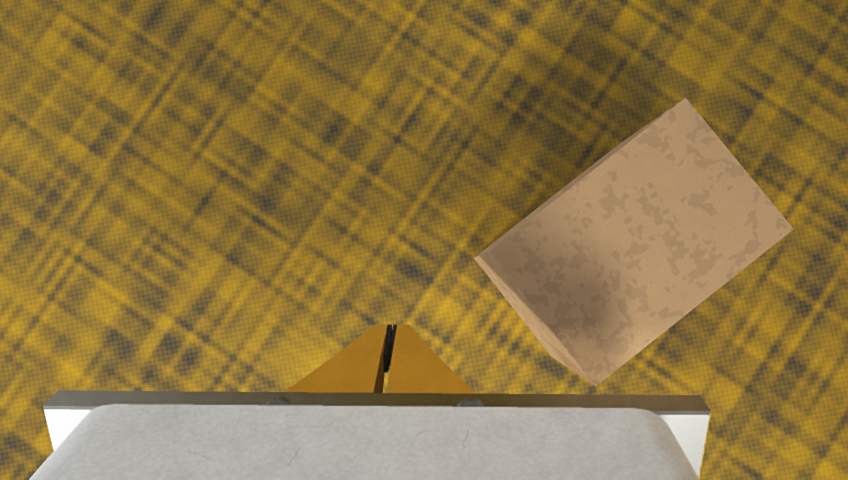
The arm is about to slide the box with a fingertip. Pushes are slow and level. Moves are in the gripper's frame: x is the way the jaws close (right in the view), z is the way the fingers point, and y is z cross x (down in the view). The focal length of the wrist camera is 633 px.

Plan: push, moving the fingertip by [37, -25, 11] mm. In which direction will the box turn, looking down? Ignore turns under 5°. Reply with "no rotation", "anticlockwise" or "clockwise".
clockwise

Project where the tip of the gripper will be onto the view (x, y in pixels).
[538, 226]

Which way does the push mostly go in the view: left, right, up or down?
right

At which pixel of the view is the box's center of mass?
[608, 245]
